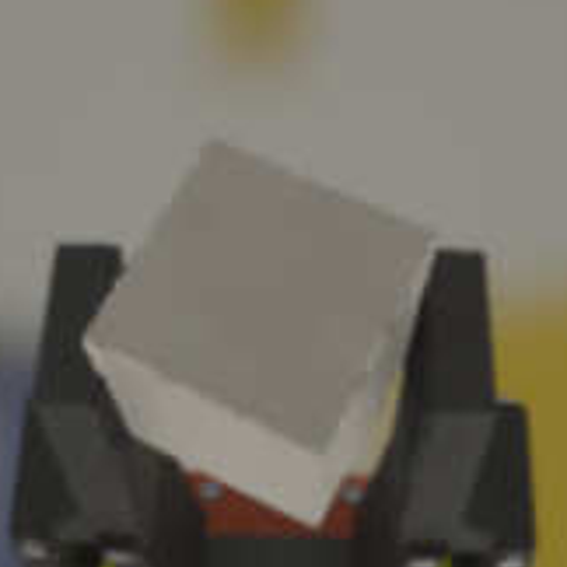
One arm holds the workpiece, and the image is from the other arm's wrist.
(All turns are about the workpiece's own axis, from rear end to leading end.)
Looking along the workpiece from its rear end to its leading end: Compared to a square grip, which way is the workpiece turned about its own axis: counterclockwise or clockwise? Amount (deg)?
counterclockwise, 26°
